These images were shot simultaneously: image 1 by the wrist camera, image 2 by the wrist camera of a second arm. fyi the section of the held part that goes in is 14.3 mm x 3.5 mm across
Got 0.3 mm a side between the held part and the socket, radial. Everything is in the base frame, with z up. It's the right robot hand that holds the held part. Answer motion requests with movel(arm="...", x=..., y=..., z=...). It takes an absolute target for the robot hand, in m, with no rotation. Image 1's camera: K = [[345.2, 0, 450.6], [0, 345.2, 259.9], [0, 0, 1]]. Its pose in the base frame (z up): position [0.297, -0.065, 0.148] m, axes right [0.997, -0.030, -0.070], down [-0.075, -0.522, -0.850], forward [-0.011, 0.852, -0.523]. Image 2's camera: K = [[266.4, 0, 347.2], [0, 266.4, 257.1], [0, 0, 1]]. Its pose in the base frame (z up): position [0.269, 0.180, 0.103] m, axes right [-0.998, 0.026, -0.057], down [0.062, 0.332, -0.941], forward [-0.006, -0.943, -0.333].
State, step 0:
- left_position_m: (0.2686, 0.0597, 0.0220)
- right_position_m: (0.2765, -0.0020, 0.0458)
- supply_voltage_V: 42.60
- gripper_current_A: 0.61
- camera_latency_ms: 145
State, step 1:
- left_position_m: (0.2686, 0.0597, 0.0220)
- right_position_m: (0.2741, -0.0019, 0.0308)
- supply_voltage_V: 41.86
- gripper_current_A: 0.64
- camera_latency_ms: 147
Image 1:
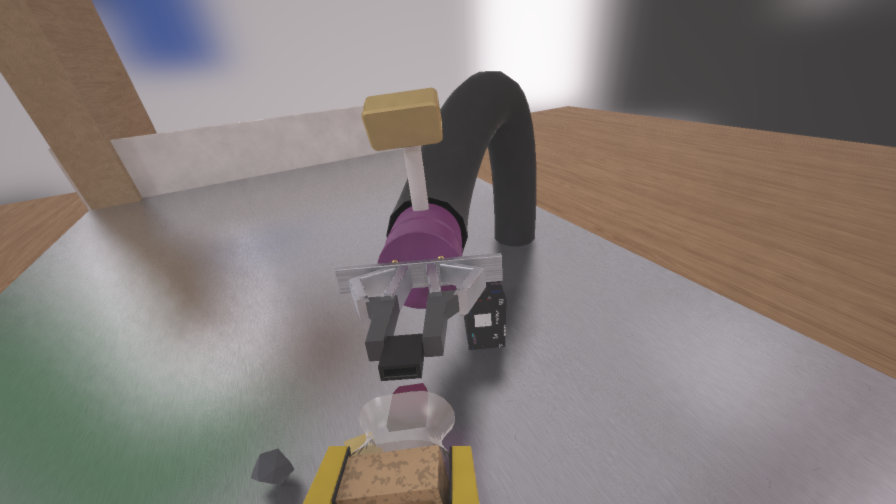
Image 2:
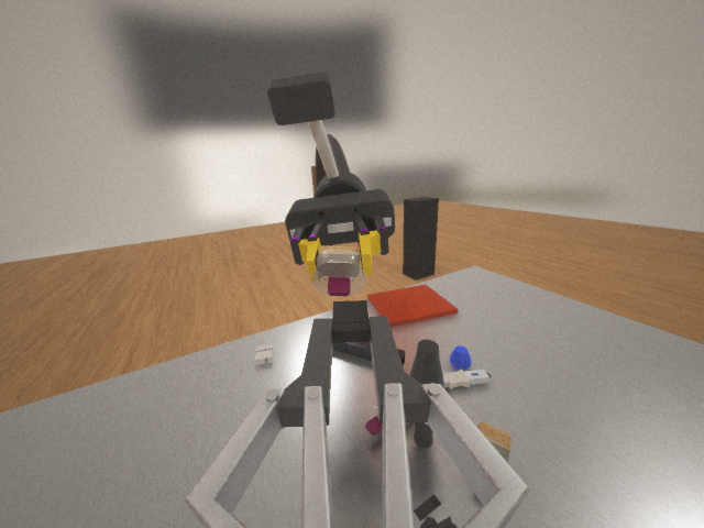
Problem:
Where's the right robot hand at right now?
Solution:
(0.2741, -0.0019, 0.0308)
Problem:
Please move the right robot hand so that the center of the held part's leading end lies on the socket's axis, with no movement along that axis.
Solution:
movel(arm="right", x=0.2675, y=-0.0020, z=0.0295)
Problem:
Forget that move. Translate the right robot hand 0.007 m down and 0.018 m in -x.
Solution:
movel(arm="right", x=0.2561, y=-0.0019, z=0.0238)
